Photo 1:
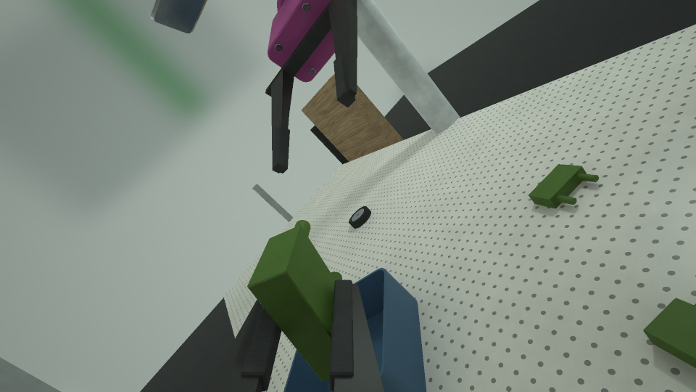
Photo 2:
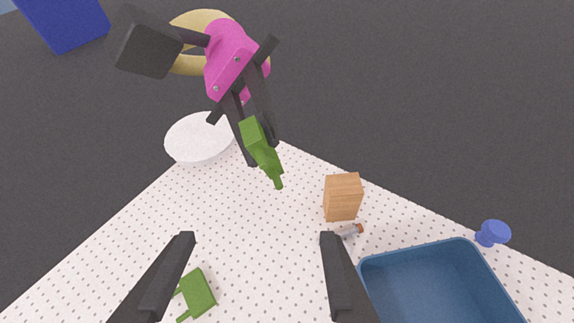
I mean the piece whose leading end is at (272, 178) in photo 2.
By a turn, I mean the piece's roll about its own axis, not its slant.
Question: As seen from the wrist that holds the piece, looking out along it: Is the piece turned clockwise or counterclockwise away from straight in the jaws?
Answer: Counterclockwise
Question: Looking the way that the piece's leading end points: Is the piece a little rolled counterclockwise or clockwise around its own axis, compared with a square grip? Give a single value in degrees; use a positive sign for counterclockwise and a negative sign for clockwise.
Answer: +26
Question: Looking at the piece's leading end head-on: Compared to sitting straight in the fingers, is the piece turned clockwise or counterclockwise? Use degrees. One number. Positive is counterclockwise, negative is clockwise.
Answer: -26
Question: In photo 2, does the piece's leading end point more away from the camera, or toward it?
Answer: Toward
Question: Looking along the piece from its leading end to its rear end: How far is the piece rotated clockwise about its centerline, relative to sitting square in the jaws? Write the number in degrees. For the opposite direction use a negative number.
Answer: +26
